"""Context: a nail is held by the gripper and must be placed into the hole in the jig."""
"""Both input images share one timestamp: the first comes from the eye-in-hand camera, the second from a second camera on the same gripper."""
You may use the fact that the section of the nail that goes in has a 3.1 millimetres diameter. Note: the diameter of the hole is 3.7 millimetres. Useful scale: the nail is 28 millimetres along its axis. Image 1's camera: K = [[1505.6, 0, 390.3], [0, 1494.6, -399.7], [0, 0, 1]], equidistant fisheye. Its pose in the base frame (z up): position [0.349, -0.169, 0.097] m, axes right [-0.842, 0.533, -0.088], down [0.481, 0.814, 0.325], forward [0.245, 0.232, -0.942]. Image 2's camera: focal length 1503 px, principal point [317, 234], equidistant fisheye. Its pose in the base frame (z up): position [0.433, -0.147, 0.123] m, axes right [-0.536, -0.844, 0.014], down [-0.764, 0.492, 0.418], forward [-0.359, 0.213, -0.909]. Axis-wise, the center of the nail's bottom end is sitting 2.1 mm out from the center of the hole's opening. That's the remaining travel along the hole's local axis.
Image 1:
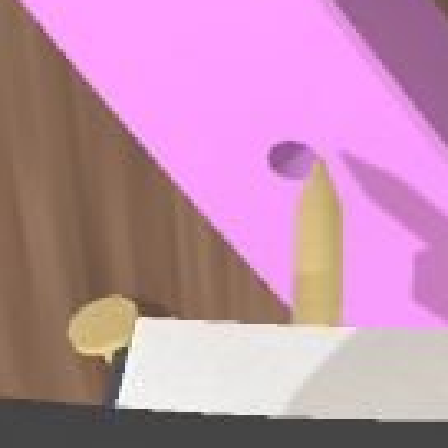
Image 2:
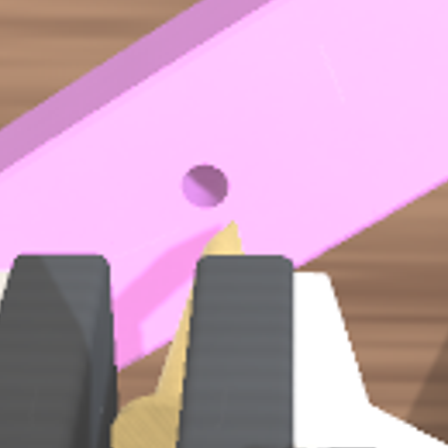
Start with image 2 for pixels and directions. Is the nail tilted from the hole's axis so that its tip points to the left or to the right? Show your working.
Tip at [233, 223]
20 mm back along its center line: [186, 375]
If it were straight, that would be at [222, 349]
The difference has a component of 33.5 px to the left
At about 15.24 px/mm, that's 33.5 / 15.24 = 2.2 mm
Its rear end leans asin(2.2 / 20) = 6° that way, so its tip points to the right
Answer: Right
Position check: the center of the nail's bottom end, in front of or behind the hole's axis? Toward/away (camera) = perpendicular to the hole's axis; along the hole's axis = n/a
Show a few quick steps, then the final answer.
Image 2: tip at [233, 223], hole at [205, 186]
Image 1: tip at [319, 157], hole at [293, 160]
Let g be the gap along the axis, d the offset away from image 2's camera, and s the offset to the right in image 2
s ≈ 2.5 mm
In image 2 it looks 2.5 mm out along the axis: 0.39 g + 0.92 d - 0.03 s = 2.5
In image 1 it looks -0.6 mm out along the axis: 0.66 g - 0.05 d - 0.75 s = -0.6
Solving: g = 2.1 mm, d = 1.9 mm
Answer: Behind
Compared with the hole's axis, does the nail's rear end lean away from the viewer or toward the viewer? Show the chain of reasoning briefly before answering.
If it were straight, the nail would be seen about 24° from end-on
It's seen about 32° from end-on
Its rear end leans 32 - 24 = 8° away from the viewer, so its tip points toward the viewer
Answer: Away
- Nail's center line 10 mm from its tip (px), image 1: [317, 268]
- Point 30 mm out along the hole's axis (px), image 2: [178, 381]
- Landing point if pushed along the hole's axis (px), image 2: [234, 212]
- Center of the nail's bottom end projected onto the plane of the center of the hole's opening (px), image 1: [323, 138]
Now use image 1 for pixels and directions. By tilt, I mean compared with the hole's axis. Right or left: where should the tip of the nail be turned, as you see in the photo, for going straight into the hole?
right
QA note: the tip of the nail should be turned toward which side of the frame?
Right
